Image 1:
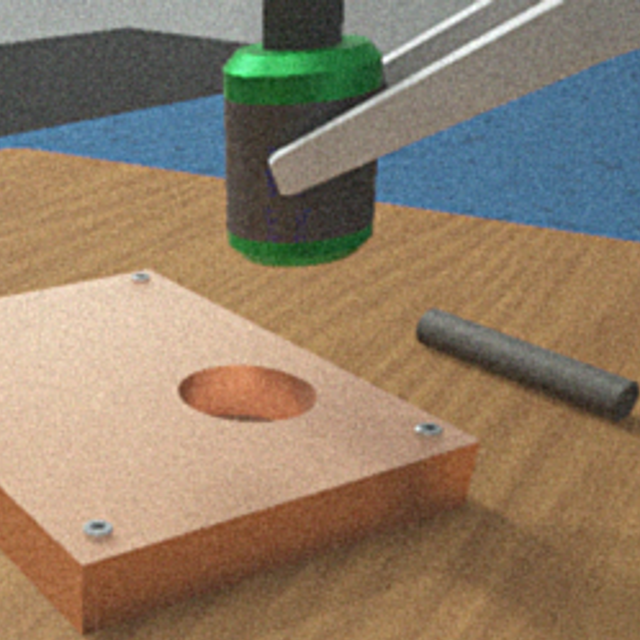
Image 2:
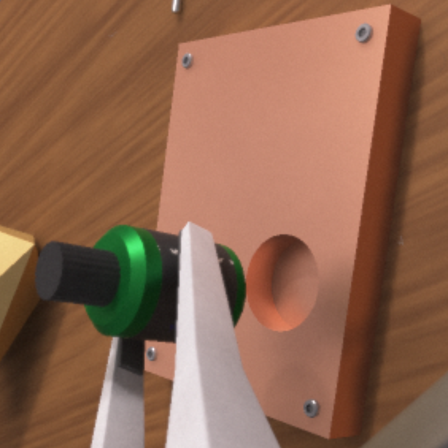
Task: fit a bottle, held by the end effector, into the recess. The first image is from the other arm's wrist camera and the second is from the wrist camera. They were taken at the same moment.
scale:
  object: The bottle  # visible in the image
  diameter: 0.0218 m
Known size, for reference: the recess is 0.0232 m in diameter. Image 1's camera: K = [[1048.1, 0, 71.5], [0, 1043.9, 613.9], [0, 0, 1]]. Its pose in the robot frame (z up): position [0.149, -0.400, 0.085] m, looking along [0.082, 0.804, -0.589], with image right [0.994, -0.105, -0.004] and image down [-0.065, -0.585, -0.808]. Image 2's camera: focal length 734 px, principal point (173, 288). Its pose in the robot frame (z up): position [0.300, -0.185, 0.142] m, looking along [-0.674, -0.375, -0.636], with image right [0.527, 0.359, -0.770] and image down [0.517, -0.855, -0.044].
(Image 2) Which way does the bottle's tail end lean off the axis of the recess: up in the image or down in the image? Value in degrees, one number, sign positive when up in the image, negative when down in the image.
4
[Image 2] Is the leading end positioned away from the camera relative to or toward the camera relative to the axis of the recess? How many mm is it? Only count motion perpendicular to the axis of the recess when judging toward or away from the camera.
Toward, 4.2 mm
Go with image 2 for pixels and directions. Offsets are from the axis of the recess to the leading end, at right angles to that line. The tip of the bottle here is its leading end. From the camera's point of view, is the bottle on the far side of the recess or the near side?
The near side
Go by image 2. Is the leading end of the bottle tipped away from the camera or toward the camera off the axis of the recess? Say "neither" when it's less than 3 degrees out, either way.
Toward
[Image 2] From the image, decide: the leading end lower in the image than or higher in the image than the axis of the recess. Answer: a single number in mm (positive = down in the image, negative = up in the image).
3.8
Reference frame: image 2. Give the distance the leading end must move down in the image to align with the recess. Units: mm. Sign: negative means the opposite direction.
-3.8
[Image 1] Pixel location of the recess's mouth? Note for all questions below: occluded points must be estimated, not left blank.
(246, 392)
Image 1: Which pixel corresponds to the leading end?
(299, 249)
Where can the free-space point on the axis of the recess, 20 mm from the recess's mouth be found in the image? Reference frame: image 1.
(258, 273)
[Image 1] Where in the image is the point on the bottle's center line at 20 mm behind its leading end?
(301, 107)
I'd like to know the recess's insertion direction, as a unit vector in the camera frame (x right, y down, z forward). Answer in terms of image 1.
[0.00, 0.81, 0.59]
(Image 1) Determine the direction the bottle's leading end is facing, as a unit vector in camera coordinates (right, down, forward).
[0.11, 0.82, 0.57]
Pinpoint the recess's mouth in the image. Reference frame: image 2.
(280, 282)
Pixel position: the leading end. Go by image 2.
(218, 295)
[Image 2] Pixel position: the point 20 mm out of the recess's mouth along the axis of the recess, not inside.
(219, 278)
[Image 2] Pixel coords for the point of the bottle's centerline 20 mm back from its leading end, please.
(140, 284)
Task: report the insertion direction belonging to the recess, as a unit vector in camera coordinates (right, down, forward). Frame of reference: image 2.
[0.77, 0.04, 0.64]
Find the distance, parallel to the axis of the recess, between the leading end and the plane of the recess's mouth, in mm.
23.9 mm
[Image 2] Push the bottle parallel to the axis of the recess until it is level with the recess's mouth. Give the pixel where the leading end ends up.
(293, 299)
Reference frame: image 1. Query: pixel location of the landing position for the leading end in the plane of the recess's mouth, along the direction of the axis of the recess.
(281, 393)
